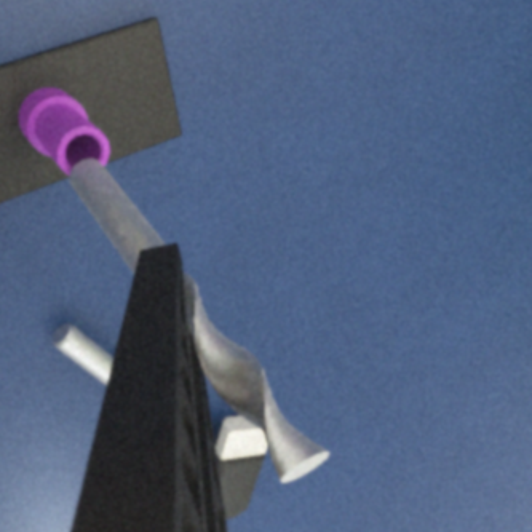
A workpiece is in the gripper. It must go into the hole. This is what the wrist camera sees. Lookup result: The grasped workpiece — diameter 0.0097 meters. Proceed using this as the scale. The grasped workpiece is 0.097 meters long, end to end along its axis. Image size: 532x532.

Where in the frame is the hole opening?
(84, 153)
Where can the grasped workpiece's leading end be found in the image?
(85, 173)
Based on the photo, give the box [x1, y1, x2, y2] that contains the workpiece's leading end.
[71, 160, 99, 185]
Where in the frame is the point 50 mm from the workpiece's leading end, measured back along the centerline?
(172, 289)
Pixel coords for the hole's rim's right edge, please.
(101, 150)
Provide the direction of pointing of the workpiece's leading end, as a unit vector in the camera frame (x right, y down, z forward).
[-0.47, -0.53, 0.70]
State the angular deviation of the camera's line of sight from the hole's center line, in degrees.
25°
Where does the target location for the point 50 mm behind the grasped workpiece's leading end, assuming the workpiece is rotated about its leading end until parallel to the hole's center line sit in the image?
(160, 255)
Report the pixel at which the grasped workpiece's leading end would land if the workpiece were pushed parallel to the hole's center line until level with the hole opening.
(83, 171)
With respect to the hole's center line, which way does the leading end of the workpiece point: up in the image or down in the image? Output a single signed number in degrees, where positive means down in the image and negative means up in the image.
-11
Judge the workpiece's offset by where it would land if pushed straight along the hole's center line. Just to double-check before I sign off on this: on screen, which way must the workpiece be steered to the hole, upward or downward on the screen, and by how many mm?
Upward, 5.0 mm
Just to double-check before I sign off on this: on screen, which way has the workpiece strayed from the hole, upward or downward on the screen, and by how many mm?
Downward, 5.0 mm
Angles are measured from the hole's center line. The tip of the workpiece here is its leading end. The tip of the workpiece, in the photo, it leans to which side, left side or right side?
left
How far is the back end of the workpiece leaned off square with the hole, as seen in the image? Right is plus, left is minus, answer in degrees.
3°
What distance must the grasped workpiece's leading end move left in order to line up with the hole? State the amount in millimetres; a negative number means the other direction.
-0.5
